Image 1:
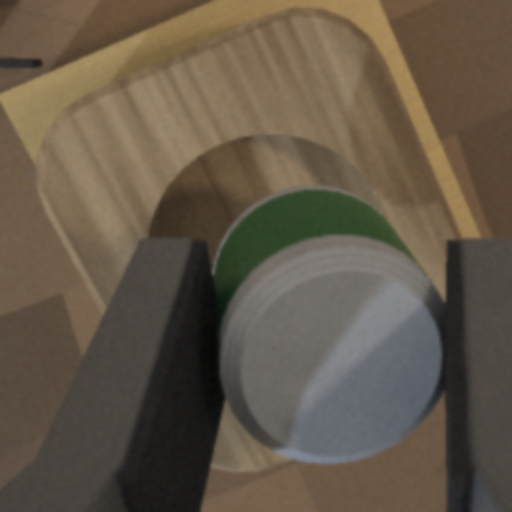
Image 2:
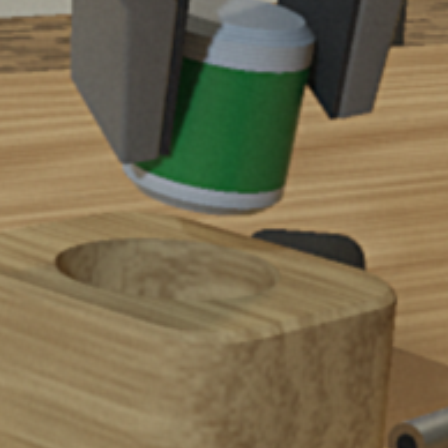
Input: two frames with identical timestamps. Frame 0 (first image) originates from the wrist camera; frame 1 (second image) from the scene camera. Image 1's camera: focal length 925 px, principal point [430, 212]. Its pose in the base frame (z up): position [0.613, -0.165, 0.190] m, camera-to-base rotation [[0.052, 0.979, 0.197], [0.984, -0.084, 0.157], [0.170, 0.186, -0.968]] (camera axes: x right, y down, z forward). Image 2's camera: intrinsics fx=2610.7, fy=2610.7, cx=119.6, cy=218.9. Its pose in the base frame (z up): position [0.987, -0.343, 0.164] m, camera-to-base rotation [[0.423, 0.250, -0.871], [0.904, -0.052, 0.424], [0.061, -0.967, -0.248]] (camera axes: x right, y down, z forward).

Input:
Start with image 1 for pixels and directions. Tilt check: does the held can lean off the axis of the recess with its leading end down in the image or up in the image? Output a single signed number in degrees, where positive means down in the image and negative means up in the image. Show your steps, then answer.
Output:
Leading end at [308, 272]
20 mm back along its center line: [331, 332]
If it were straight, that would be at [316, 316]
The difference has a component of 16.4 px down in the image
At about 8.55 px/mm, that's 16.4 / 8.55 = 1.9 mm
Its back end leans asin(1.9 / 20) = 5° that way, so its leading end points up in the image
Final answer: -5

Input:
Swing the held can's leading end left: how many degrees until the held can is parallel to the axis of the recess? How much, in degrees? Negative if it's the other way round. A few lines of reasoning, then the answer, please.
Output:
Leading end at [308, 272]
20 mm back along its center line: [331, 332]
If it were straight, that would be at [316, 316]
The difference has a component of 14.5 px right
At about 8.97 px/mm, that's 14.5 / 8.97 = 1.6 mm
Its back end leans asin(1.6 / 20) = 5° that way, so its leading end points left
Final answer: -5

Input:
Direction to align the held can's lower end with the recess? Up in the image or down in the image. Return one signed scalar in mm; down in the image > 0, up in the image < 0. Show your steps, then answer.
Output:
Leading end at [308, 272], recess at [272, 254]
Gap along the axis ≈ 11.6 mm
Pushed straight in, it lands at [305, 252]
Its miss has a component of 0.7 px up in the image
Scale that way ≈ 6.75 px/mm
Offset = 0.7 / 6.75 = 0.1 mm
Final answer: 0.1
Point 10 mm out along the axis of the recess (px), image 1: [272, 271]
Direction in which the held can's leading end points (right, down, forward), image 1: [-0.25, -0.28, 0.93]
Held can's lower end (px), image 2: [200, 192]
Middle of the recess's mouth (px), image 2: [167, 267]
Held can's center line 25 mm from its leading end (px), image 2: [230, 35]
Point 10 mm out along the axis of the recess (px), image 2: [171, 204]
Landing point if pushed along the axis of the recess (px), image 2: [195, 266]
